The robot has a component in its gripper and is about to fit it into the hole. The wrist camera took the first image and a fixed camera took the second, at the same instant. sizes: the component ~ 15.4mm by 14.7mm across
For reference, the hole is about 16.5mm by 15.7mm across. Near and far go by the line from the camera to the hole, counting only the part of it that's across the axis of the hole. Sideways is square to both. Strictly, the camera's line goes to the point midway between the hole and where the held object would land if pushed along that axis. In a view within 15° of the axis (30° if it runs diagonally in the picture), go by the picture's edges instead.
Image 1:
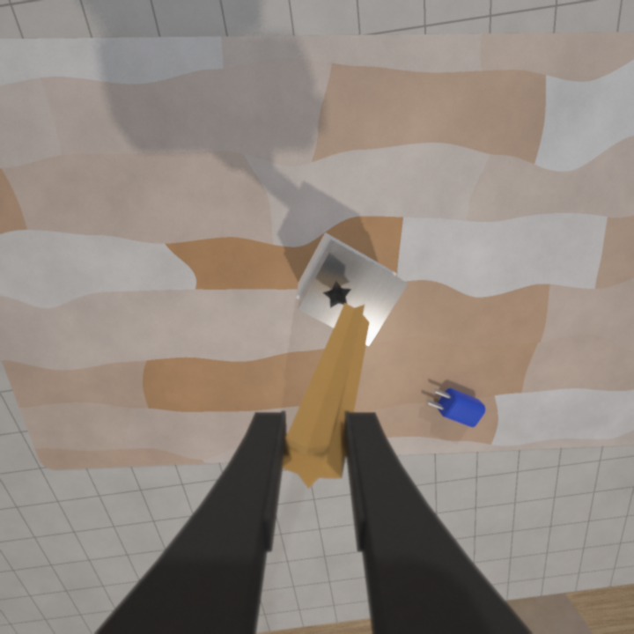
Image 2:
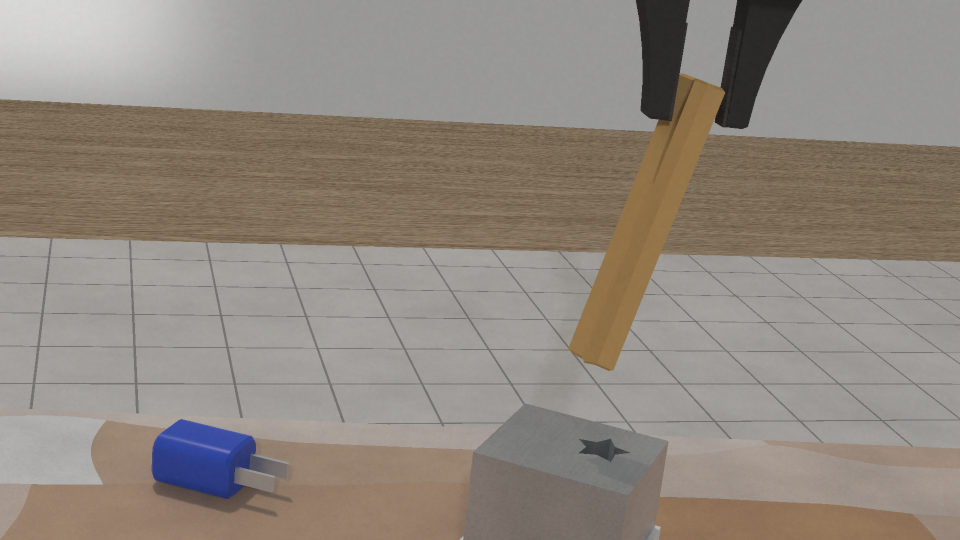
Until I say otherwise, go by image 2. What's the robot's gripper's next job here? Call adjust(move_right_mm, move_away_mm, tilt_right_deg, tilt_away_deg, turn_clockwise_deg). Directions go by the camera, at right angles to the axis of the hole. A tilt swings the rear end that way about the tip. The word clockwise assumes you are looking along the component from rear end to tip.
adjust(6.3, -2.3, -13, -9, 29)
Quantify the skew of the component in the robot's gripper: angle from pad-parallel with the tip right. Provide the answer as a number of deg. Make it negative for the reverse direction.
-13
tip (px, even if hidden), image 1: (354, 315)
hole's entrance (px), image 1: (337, 295)
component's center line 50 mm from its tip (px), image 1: (336, 373)
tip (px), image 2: (592, 361)
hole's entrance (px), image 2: (601, 449)
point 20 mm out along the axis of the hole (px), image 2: (610, 387)
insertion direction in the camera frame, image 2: [-0.10, 0.95, 0.31]
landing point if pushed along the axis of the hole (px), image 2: (581, 442)
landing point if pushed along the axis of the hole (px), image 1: (347, 301)
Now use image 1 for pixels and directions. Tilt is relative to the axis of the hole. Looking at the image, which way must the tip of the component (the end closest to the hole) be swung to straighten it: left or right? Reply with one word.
left
